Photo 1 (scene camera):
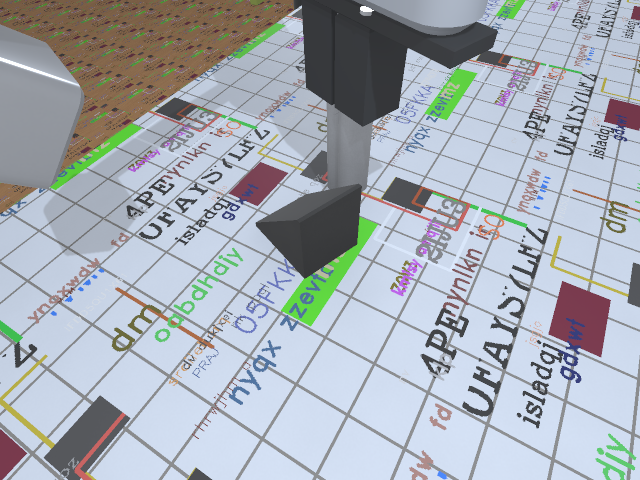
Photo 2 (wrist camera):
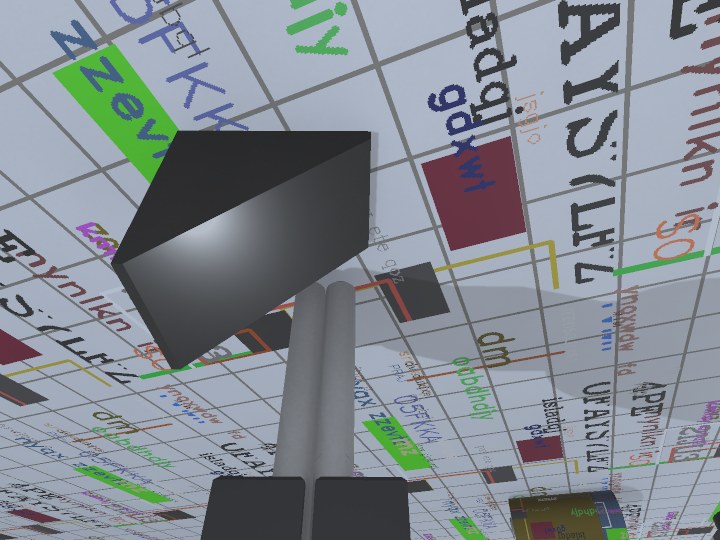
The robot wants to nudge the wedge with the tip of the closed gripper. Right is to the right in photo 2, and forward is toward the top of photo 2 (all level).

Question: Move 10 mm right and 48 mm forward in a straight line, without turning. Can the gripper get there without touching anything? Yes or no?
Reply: No
